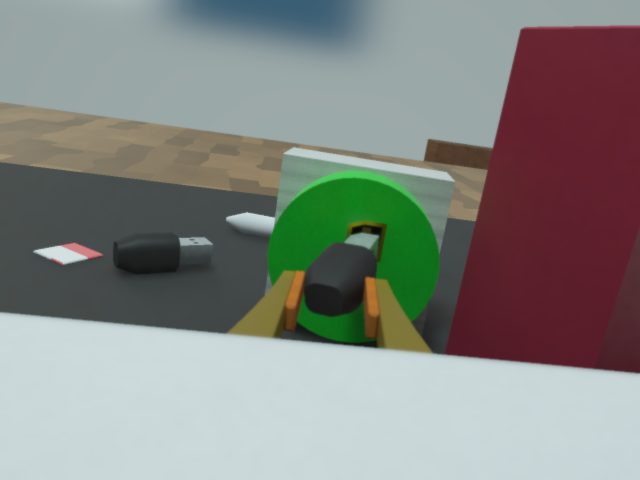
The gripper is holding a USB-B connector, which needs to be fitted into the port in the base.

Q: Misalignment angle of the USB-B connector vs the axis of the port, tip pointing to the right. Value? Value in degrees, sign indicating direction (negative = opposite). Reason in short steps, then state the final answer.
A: Tip at (363, 247)
30 mm back along its center line: (325, 297)
If it were straight, that would be at (360, 288)
The difference has a component of 33.8 px to the left
At about 4.97 px/mm, that's 33.8 / 4.97 = 6.8 mm
Its tail end leans asin(6.8 / 30) = 13° that way, so its tip points to the right
=> +13

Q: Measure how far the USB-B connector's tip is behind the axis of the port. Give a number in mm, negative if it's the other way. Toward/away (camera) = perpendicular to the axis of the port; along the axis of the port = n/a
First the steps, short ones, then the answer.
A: Tip at (363, 247), port at (364, 240)
Gap along the axis ≈ 4.7 mm
Pushed straight in, it lands at (364, 243)
Its miss has a component of 2.8 px away from the viewer
Scale that way ≈ 3.7 px/mm
Offset = 2.8 / 3.7 = 0.8 mm
=> +0.8

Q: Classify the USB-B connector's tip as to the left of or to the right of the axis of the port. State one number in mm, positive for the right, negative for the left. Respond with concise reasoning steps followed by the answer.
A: Tip at (363, 247), port at (364, 240)
Gap along the axis ≈ 4.7 mm
Pushed straight in, it lands at (364, 243)
Its miss has a component of 0.5 px to the left
Scale that way ≈ 3.85 px/mm
Offset = 0.5 / 3.85 = 0.1 mm
=> -0.1

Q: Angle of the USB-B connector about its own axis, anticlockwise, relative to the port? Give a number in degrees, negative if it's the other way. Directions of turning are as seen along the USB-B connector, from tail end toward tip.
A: +4

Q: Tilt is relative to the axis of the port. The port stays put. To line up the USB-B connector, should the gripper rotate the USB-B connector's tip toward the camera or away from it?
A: Rotate the tip 6° away from the camera.

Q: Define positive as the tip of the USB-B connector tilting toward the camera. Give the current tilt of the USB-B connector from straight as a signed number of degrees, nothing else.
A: 6

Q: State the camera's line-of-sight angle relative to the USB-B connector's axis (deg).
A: 25

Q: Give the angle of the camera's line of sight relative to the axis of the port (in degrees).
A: 15

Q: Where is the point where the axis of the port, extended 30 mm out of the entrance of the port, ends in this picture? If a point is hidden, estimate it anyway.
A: (361, 277)

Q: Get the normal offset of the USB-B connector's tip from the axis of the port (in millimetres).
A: 0.8
